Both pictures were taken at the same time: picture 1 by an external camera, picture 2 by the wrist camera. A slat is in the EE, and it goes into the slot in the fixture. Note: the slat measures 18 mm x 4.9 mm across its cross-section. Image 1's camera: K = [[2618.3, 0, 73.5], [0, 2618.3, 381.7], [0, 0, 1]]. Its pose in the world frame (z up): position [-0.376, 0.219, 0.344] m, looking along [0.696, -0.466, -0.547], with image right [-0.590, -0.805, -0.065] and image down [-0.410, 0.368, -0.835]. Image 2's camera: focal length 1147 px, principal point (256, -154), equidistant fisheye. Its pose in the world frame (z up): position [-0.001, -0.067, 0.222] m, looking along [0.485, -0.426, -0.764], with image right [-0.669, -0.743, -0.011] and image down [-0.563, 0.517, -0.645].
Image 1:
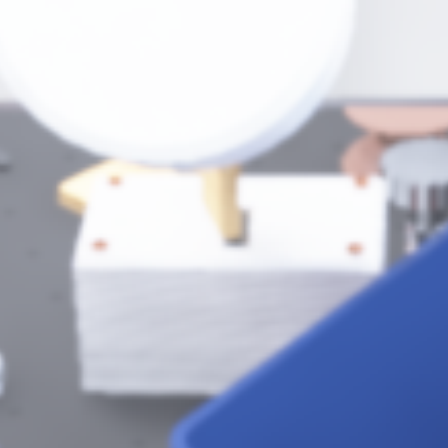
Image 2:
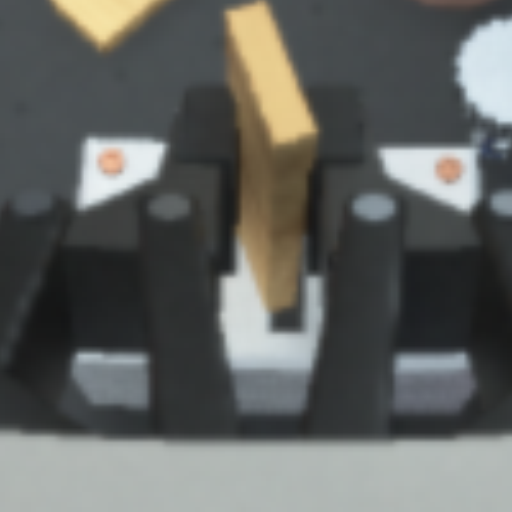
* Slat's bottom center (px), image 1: (220, 219)
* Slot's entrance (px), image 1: (237, 227)
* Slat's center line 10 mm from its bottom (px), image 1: (219, 182)
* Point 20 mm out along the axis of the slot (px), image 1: (235, 151)
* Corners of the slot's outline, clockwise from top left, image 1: (228, 206), (254, 207), (247, 248), (221, 248)
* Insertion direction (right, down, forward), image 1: [0.07, 0.83, 0.55]
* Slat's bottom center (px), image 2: (262, 260)
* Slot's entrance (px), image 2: (288, 278)
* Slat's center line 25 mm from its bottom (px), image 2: (264, 209)
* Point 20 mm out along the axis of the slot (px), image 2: (289, 237)
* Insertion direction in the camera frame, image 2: [0.01, 0.64, 0.76]
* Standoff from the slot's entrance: 0 mm
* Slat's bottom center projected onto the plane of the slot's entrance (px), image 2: (262, 261)
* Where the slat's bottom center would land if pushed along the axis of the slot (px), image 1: (220, 220)
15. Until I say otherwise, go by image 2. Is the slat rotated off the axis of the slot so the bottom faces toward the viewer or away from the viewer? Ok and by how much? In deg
1° away
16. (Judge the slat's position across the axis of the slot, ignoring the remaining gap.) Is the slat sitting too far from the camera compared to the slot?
Yes
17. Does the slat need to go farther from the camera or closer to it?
Closer to the camera, by 3 mm.
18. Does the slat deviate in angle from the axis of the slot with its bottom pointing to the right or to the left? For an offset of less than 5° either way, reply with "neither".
neither
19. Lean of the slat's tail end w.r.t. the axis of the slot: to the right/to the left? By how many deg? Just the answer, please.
1° right
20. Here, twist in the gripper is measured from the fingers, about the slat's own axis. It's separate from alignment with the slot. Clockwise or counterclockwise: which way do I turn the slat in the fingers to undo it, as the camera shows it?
clockwise
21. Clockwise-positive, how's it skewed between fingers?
-19°
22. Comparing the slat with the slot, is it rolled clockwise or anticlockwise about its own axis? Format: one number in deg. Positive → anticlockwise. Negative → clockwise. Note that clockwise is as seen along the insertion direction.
+20
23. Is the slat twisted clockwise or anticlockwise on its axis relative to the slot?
Anticlockwise
